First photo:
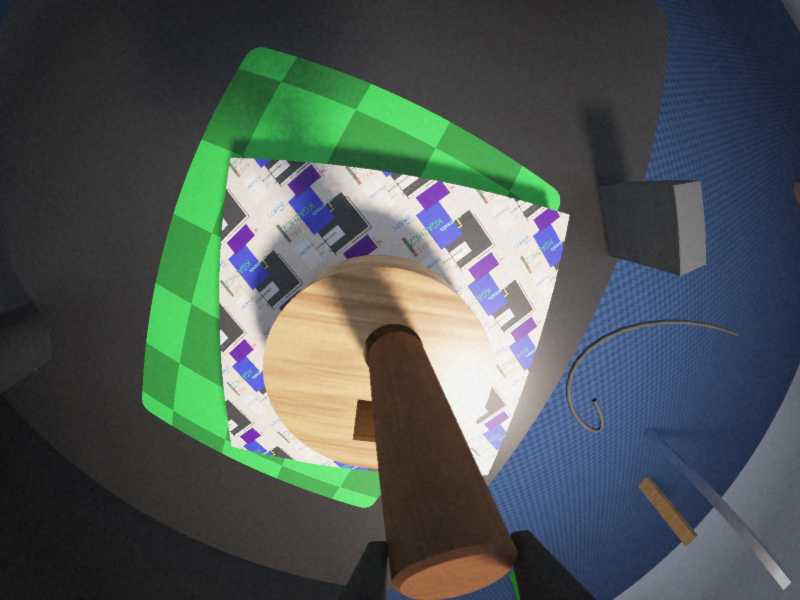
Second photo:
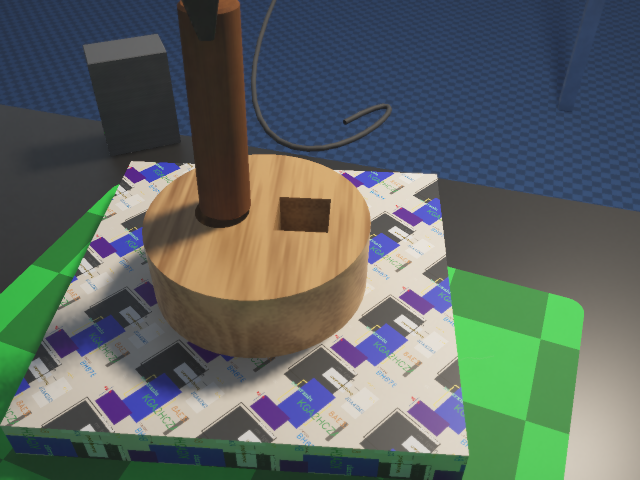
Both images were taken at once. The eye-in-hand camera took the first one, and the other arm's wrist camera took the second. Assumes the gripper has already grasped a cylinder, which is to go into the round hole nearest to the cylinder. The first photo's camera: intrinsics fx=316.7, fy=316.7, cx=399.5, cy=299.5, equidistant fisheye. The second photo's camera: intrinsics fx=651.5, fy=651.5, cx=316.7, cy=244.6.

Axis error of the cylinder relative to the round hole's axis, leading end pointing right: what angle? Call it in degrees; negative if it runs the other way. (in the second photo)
-1
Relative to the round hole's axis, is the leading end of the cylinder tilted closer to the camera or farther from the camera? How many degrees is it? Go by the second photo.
Closer, 4 degrees
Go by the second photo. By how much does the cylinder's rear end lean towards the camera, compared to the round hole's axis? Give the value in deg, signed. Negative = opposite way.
-4
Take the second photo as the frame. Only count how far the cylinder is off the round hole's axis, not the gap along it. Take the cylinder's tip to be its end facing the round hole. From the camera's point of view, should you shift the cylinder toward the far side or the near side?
The near side
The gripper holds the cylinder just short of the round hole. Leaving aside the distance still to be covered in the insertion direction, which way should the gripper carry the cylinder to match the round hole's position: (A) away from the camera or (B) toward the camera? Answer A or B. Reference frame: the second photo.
B
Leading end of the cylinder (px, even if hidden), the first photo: (396, 356)
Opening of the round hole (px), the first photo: (393, 352)
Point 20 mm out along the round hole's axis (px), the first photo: (395, 372)
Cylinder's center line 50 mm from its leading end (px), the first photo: (414, 423)
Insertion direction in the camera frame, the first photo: [-0.06, -0.27, 0.96]
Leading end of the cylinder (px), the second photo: (225, 207)
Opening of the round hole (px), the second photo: (222, 210)
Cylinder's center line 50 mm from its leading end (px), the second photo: (218, 120)
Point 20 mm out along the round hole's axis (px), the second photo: (218, 179)
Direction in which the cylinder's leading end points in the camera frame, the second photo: [-0.02, 0.79, 0.61]
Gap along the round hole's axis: 1.0 mm
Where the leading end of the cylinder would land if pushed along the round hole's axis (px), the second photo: (225, 208)
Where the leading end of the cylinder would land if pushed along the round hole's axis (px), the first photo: (396, 355)
